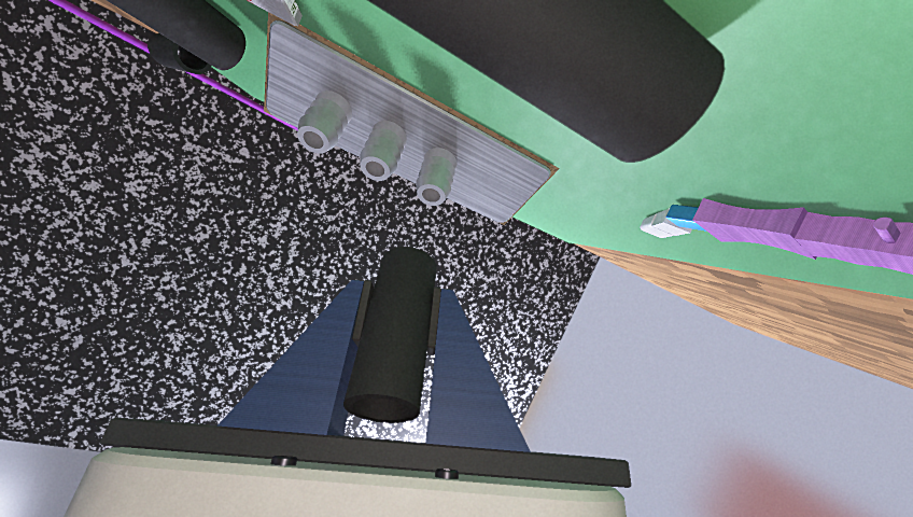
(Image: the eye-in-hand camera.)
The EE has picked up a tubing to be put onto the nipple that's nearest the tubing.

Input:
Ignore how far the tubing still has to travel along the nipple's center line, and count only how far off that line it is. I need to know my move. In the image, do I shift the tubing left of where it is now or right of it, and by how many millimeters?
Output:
Right of it, 0.9 mm

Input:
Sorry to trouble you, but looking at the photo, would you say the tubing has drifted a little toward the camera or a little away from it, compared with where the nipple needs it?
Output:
away

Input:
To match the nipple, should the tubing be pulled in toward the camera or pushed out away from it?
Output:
Pulled in

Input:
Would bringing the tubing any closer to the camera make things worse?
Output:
No

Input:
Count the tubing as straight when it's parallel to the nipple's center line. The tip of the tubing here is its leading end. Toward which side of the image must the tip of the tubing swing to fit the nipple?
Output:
Right

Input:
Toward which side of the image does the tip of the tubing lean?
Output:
Left

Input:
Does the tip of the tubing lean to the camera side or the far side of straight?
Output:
It leans to the far side, by 8°.
